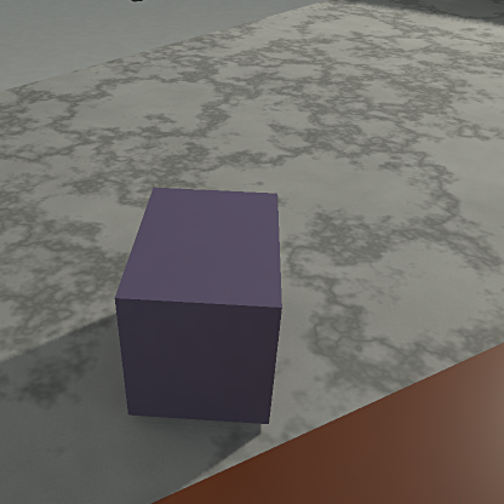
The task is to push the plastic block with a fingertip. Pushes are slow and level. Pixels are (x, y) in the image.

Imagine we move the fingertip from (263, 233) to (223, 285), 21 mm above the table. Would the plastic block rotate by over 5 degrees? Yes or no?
No
